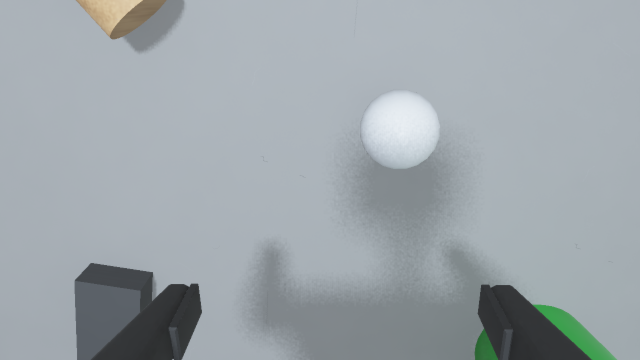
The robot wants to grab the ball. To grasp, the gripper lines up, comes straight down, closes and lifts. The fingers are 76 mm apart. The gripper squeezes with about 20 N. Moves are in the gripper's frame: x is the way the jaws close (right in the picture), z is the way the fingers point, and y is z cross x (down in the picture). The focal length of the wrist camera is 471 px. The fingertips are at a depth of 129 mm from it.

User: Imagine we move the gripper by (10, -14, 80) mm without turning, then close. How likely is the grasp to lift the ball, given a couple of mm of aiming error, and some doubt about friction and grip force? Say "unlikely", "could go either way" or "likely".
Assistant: unlikely
